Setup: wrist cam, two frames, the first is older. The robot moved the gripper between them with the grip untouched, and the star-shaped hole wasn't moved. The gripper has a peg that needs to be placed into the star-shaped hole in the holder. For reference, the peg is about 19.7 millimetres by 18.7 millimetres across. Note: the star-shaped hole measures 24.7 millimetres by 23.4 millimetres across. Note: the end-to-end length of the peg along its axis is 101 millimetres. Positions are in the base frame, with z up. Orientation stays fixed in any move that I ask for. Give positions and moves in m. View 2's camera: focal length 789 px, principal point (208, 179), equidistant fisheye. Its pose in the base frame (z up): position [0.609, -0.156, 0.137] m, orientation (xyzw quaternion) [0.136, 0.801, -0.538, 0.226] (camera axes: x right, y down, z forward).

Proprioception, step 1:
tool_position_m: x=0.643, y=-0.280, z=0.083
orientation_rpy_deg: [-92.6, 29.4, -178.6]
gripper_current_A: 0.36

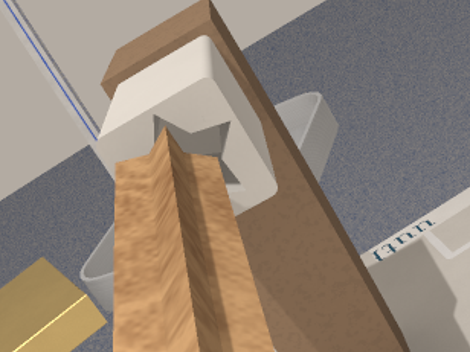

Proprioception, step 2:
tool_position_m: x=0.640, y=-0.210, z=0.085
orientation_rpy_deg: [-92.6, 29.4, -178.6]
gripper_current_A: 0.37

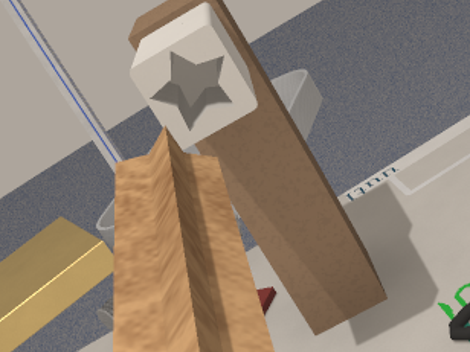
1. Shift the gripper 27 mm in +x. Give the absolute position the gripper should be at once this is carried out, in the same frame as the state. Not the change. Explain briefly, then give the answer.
Now at x=0.640, y=-0.210, z=0.085
Move by x=0.027, y=0.000, z=0.000
x: 0.640 + 0.027 = 0.667
y: -0.210 + 0.000 = -0.210
z: 0.085 + 0.000 = 0.085
=> x=0.667, y=-0.210, z=0.085
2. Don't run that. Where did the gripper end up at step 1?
x=0.643, y=-0.280, z=0.083
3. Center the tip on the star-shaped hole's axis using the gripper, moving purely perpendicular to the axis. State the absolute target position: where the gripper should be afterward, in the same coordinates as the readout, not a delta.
x=0.637, y=-0.210, z=0.080
